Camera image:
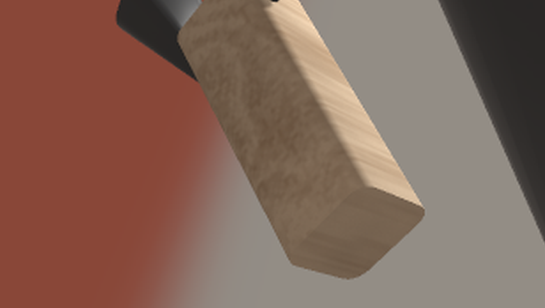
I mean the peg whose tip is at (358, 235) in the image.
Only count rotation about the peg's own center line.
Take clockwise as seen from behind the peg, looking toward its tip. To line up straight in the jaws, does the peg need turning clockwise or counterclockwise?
Clockwise
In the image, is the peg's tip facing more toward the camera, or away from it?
Toward
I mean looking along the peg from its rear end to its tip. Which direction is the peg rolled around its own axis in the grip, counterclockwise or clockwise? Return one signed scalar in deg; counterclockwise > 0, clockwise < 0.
18.2
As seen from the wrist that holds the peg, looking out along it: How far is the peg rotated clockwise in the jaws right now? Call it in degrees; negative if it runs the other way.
-18.2
